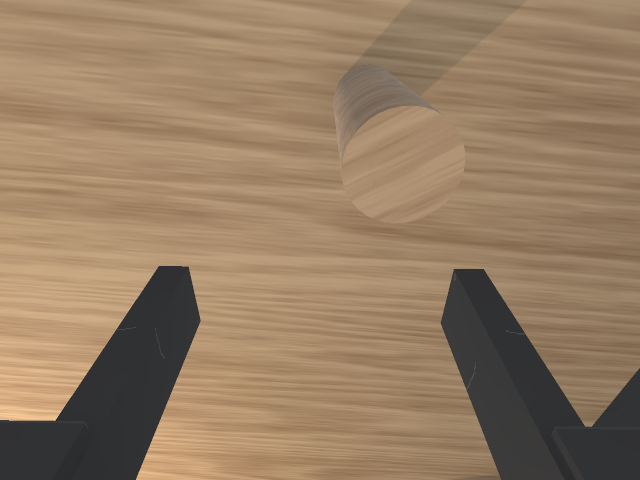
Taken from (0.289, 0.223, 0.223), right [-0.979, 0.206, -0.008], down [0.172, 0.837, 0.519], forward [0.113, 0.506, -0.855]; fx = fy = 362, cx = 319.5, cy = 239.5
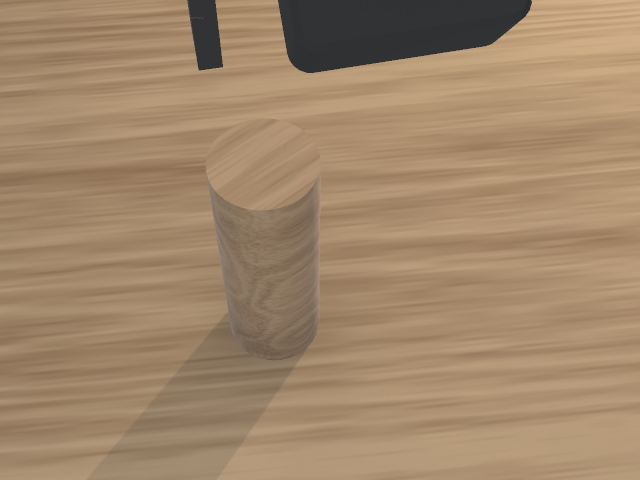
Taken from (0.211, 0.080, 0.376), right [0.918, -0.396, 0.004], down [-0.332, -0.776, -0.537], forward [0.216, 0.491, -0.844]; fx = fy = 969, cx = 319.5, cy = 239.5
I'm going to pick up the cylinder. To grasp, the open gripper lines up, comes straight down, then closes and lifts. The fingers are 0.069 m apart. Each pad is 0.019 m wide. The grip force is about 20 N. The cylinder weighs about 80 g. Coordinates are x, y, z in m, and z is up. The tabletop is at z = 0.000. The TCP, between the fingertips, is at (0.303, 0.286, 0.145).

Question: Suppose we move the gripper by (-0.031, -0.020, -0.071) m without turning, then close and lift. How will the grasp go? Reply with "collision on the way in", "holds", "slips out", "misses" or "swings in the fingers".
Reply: holds
